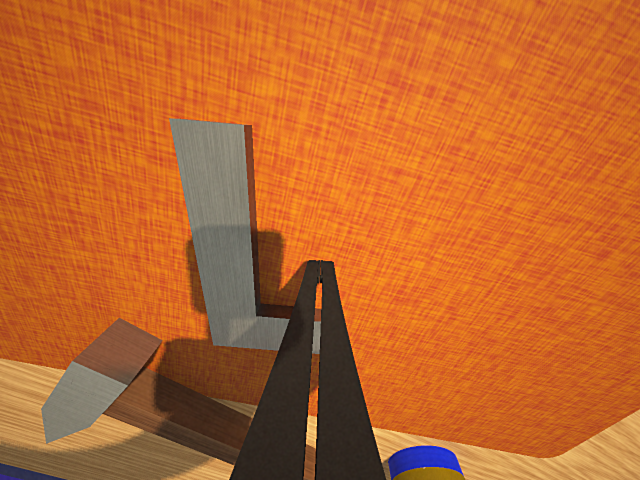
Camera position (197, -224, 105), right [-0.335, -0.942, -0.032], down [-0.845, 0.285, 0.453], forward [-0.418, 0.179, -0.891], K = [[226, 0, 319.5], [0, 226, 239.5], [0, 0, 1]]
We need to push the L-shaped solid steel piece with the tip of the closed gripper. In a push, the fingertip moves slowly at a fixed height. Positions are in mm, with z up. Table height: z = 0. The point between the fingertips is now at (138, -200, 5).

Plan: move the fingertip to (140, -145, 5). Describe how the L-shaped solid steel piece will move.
It slides along with almost no turn.
